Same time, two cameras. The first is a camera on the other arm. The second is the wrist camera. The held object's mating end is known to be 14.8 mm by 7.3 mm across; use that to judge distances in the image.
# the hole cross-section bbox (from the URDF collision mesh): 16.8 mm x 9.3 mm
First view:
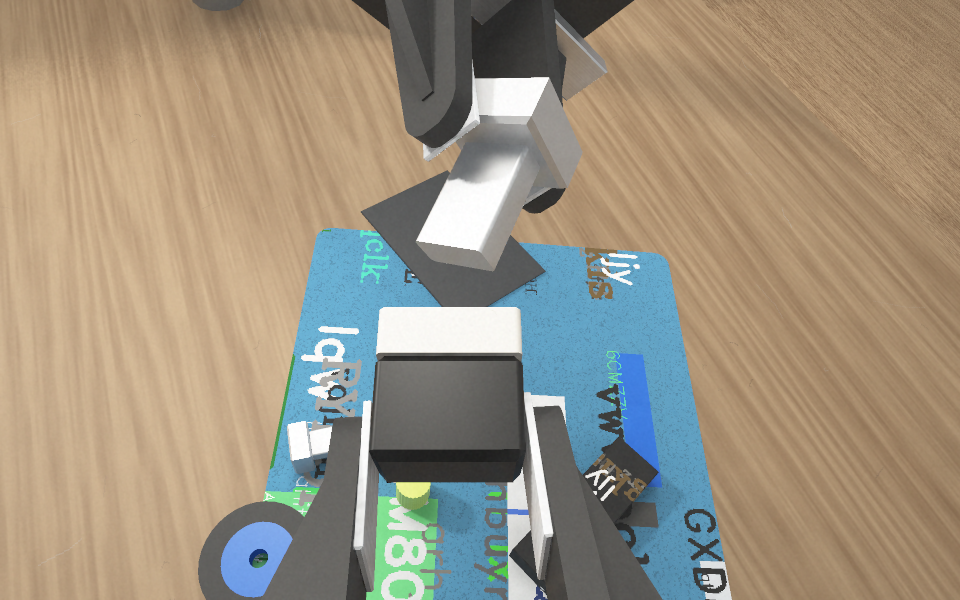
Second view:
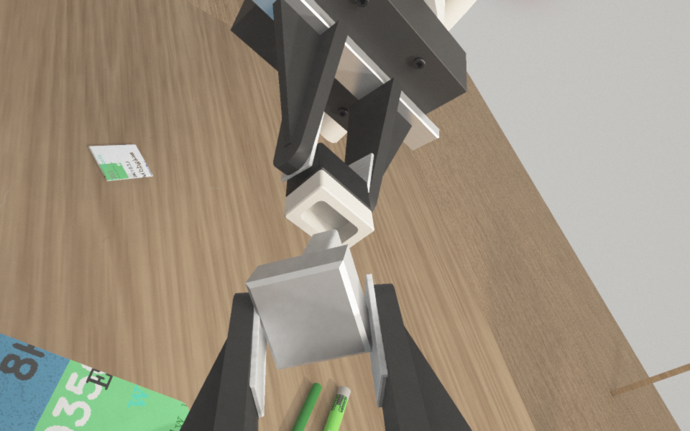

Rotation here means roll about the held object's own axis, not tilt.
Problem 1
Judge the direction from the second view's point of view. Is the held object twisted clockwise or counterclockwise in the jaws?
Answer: counterclockwise
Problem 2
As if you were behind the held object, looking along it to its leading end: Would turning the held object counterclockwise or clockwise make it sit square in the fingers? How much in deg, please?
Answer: 15° clockwise
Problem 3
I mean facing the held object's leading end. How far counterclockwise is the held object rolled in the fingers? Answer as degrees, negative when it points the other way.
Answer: -15
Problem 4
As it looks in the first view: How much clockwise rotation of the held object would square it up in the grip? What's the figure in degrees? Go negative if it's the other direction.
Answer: -15
